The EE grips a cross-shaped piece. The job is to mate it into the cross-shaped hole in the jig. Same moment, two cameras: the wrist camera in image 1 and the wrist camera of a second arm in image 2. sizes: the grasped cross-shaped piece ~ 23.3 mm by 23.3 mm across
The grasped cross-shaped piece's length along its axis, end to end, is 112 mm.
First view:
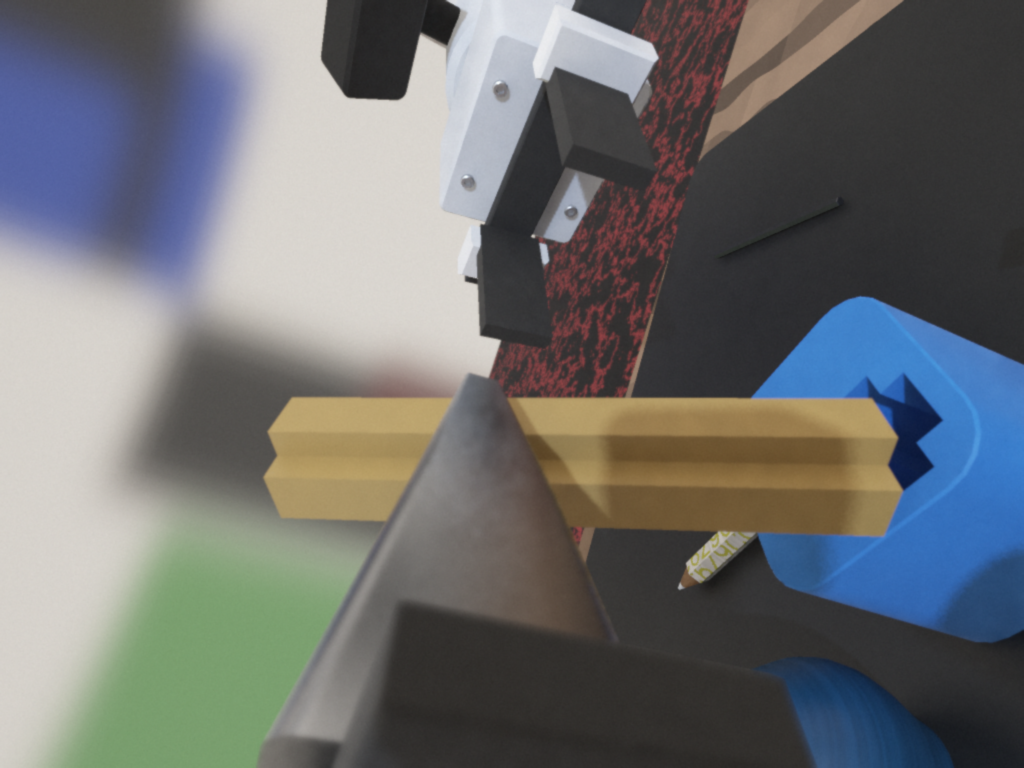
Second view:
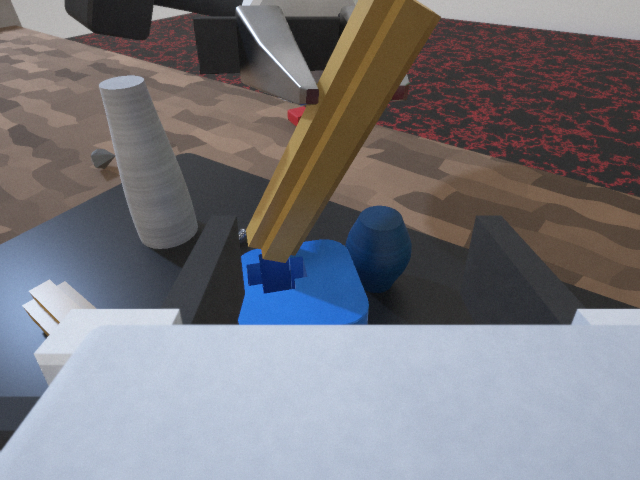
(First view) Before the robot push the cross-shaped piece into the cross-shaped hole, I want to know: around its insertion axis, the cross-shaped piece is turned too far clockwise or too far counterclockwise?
Too far counterclockwise
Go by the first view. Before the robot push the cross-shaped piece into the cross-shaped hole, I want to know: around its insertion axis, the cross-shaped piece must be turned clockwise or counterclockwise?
Clockwise
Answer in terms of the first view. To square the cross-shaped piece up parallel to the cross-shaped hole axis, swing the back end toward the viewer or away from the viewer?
toward
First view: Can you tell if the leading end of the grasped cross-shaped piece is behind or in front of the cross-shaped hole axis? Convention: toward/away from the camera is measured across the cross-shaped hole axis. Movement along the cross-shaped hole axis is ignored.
in front
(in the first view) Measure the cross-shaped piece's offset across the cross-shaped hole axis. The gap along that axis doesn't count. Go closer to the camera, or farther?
Farther.
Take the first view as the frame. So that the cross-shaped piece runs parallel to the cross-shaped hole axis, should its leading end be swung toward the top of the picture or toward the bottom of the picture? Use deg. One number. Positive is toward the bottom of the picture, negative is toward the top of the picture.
20.7
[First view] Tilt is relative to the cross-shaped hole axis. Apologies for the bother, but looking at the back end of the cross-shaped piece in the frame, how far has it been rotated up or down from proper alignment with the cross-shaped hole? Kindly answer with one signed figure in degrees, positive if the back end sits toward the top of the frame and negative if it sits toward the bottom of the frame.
-20.7°
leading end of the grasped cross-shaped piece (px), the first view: (866, 467)
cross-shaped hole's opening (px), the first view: (870, 441)
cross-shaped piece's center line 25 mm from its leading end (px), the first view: (725, 464)
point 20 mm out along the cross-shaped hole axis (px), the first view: (790, 411)
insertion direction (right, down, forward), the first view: [0.92, 0.31, 0.22]
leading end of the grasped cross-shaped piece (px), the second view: (270, 243)
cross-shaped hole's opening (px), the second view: (276, 270)
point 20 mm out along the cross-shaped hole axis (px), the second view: (272, 236)
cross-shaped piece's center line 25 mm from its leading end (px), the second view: (292, 202)
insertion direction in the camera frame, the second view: [0.02, 0.78, 0.63]
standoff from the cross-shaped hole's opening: 7.9 mm
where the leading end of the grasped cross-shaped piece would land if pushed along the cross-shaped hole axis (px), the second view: (272, 255)
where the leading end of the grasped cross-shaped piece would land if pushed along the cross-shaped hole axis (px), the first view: (899, 478)
